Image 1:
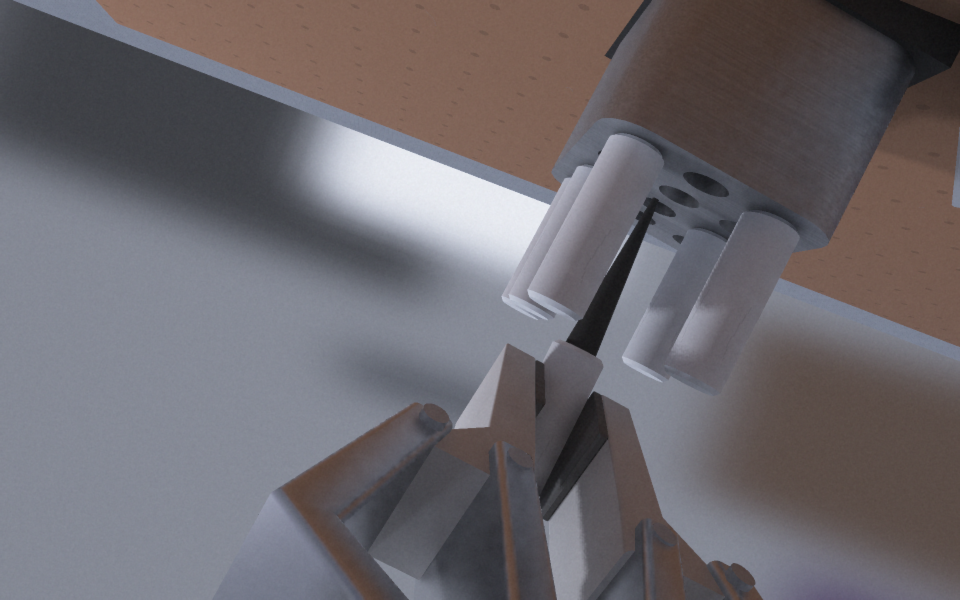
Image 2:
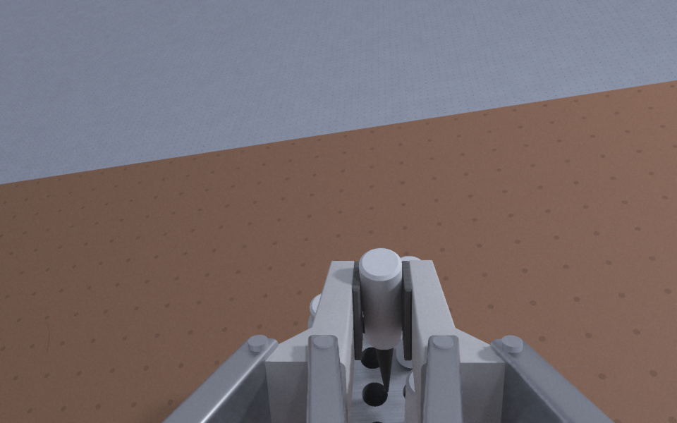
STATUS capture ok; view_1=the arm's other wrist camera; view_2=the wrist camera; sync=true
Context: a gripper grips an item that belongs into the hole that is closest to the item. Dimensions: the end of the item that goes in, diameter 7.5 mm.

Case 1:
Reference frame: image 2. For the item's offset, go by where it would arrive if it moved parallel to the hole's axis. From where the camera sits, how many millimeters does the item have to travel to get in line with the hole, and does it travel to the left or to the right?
4.6 mm, to the left
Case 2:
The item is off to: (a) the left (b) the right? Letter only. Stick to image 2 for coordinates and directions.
b
